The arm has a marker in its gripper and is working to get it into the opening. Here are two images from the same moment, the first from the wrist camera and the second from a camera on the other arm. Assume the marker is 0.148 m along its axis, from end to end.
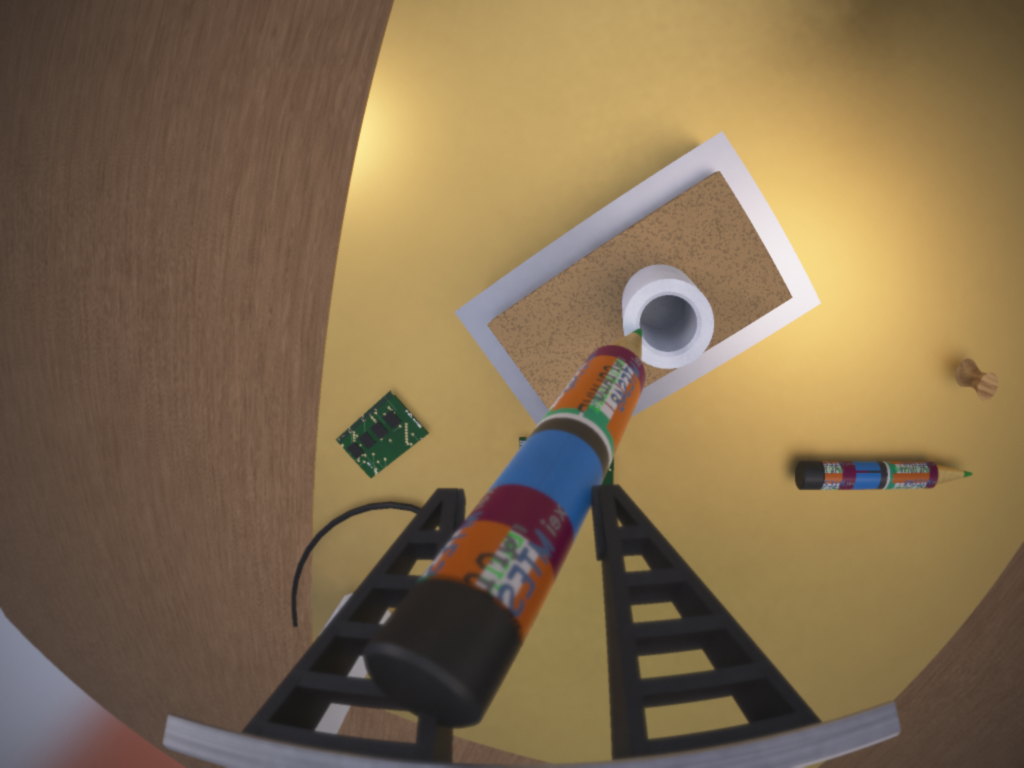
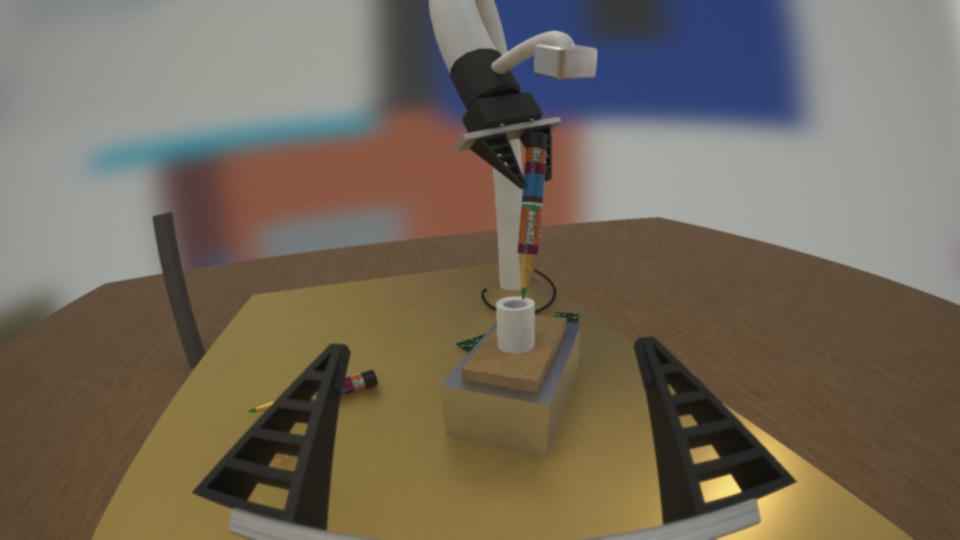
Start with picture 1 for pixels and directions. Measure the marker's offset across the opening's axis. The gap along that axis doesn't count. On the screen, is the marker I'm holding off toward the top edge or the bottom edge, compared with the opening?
bottom
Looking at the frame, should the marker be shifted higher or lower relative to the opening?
Higher
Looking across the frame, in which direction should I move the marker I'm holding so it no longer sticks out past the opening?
To the right.
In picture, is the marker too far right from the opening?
No
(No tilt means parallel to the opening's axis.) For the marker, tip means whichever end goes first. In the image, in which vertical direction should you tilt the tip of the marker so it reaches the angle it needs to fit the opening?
Down
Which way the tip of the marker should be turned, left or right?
It should be turned to the left.
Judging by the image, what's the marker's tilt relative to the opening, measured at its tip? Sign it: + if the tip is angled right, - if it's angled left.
12°
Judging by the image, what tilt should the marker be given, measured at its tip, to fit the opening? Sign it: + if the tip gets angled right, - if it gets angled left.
-12°
